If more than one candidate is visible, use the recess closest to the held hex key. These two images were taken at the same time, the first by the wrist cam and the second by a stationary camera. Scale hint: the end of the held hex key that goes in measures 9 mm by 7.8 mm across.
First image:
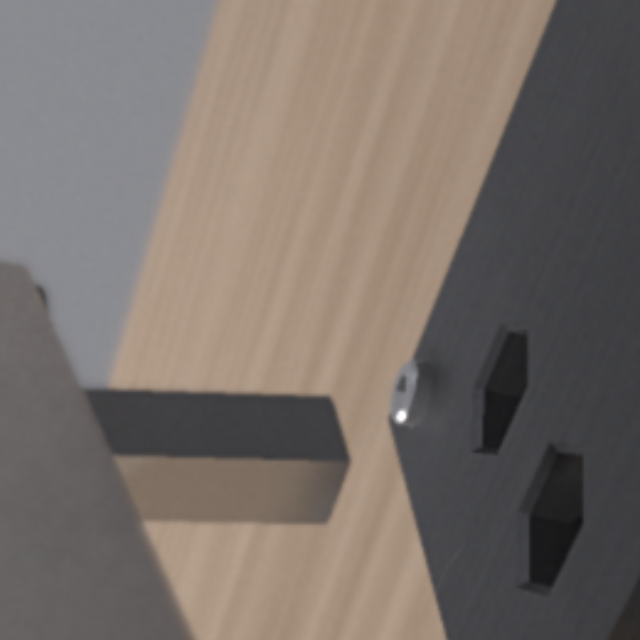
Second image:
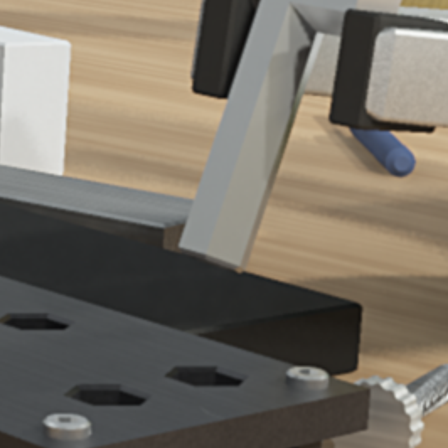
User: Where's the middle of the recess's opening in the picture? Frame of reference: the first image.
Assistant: [549, 517]
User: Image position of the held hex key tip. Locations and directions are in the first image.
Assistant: [316, 458]
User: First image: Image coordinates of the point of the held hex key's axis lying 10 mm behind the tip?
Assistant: [166, 454]
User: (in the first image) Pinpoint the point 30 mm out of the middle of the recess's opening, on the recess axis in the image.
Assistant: [60, 407]
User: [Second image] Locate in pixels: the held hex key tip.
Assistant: [210, 262]
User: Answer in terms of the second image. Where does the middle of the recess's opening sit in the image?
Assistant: [206, 376]
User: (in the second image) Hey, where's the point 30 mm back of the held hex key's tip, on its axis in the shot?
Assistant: [288, 28]
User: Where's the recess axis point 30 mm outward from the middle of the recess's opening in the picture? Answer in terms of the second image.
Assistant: [224, 131]
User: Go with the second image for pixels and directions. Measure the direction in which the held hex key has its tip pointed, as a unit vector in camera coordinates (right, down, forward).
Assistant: [-0.32, 0.94, -0.11]
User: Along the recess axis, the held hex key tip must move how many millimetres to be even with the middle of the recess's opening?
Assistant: 14 mm
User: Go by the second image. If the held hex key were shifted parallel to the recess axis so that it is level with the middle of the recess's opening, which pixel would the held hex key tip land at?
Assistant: [202, 376]
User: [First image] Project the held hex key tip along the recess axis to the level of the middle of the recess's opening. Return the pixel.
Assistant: [546, 510]
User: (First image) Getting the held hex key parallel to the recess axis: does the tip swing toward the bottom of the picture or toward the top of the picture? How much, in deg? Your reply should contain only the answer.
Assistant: down, 10°
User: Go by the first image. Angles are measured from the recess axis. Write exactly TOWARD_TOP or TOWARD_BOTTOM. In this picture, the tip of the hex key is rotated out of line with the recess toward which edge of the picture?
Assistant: TOWARD_TOP
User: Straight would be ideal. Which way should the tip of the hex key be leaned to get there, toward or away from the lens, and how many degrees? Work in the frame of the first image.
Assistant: Toward the lens, 18°
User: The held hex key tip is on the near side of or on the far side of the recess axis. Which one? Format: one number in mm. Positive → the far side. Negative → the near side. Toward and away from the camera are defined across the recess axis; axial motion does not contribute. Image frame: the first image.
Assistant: 1
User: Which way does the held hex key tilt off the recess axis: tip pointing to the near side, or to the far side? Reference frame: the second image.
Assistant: near side
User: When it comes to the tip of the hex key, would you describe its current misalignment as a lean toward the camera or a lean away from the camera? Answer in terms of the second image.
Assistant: Toward
